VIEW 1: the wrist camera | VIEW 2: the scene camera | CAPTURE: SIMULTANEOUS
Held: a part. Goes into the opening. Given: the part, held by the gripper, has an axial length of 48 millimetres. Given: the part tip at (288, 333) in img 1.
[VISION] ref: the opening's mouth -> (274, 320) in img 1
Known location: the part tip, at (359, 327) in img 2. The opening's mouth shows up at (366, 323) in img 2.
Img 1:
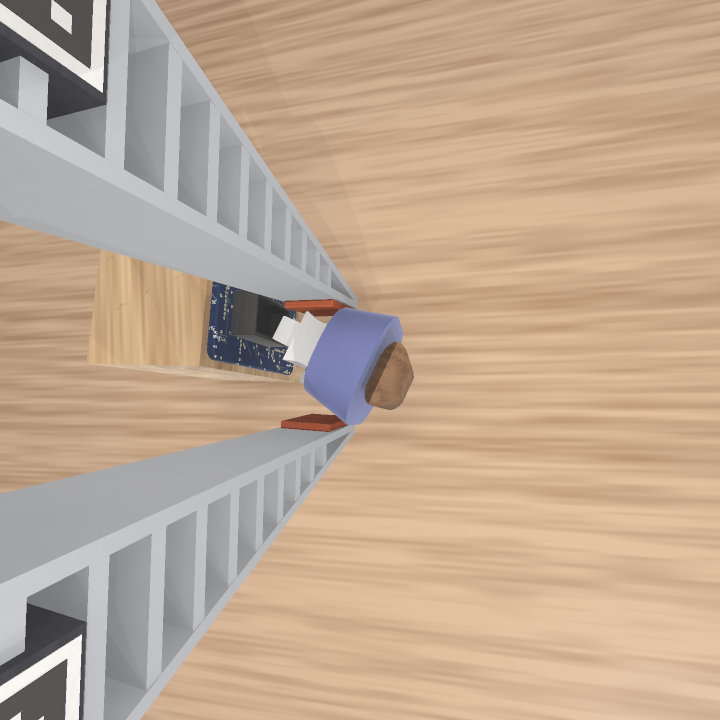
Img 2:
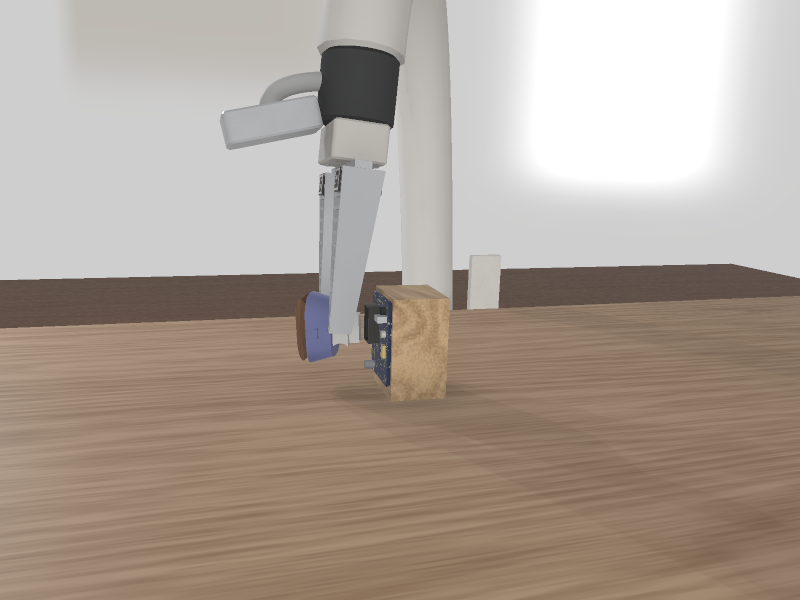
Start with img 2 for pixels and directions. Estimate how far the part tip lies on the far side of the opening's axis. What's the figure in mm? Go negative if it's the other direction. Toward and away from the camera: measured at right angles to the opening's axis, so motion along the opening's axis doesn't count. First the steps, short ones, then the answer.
Img 2: tip at (359, 327), opening at (366, 323)
Img 1: tip at (288, 333), opening at (274, 320)
Let g be the gap along the axis, d the offset away from img 2's camera, and s the offset downward in img 2
s ≈ 3.0 mm
In img 2 it looks 4.8 mm out along the axis: 0.98 g + 0.21 d = 4.8
In img 1 it looks 4.6 mm across the axis (down is positive): 1.0 d - 0.03 s = 4.6
Solving: g = 3.9 mm, d = 4.7 mm
=> 4.7
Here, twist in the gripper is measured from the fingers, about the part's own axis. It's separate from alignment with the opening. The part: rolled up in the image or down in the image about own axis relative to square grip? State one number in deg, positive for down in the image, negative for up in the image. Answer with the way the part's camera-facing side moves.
8
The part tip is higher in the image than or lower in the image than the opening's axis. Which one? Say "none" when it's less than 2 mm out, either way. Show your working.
Tip at (359, 327), opening at (366, 323)
Gap along the axis ≈ 3.9 mm
Pushed straight in, it lands at (364, 327)
Its miss has a component of 3.9 px down in the image
Scale that way ≈ 1.32 px/mm
Offset = 3.9 / 1.32 = 3.0 mm
=> lower
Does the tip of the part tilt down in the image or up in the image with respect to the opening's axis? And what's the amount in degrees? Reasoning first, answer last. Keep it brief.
Tip at (359, 327)
30 mm back along its center line: (321, 326)
If it were straight, that would be at (320, 328)
The difference has a component of 2.0 px up in the image
At about 1.32 px/mm, that's 2.0 / 1.32 = 1.5 mm
Its tail end leans asin(1.5 / 30) = 3° that way, so its tip points down in the image
=> down, 3°
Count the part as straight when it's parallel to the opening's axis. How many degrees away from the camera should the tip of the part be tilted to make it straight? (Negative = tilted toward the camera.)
23°
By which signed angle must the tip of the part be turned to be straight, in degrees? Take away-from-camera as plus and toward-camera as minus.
+23°
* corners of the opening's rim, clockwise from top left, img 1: (259, 296), (288, 313), (286, 341), (257, 329)
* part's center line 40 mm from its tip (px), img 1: (384, 378)
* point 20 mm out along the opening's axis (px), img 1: (326, 320)
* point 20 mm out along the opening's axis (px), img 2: (340, 324)
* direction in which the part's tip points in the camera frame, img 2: [0.99, 0.01, -0.14]
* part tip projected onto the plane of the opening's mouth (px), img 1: (278, 333)
